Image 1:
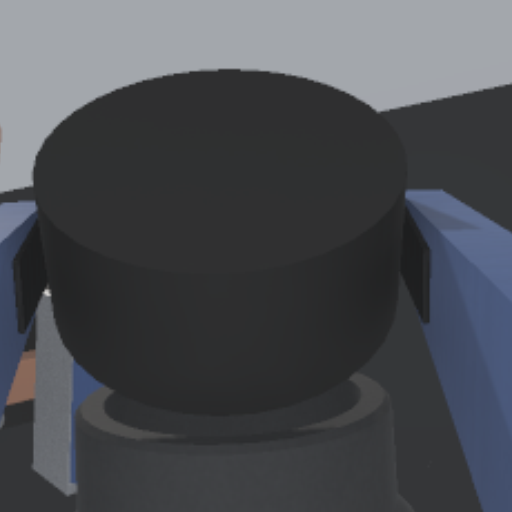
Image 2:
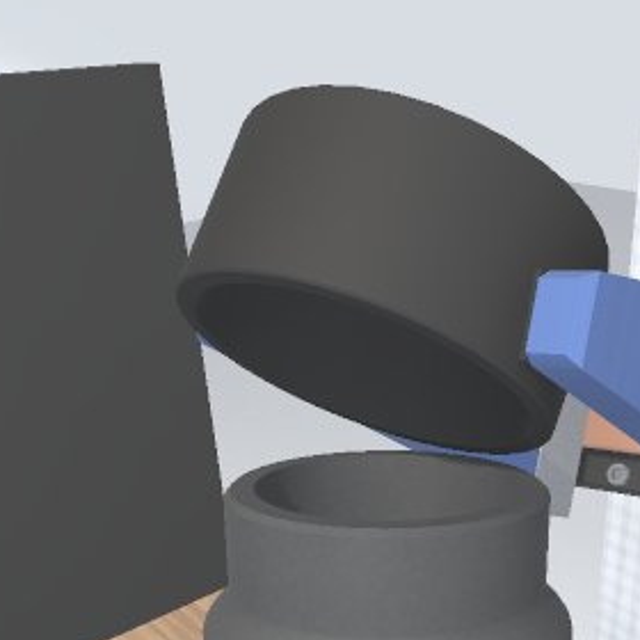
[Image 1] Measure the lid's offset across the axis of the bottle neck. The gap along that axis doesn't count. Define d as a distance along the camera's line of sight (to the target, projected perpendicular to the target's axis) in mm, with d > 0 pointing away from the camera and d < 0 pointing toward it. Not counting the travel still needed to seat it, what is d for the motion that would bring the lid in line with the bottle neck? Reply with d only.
-4.5
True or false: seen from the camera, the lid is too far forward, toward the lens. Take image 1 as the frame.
False
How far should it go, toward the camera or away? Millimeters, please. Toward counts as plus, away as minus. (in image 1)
+4.5 mm
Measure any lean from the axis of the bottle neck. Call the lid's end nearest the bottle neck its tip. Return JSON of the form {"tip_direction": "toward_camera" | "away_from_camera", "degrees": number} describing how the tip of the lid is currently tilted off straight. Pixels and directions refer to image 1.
{"tip_direction": "away_from_camera", "degrees": 32.2}
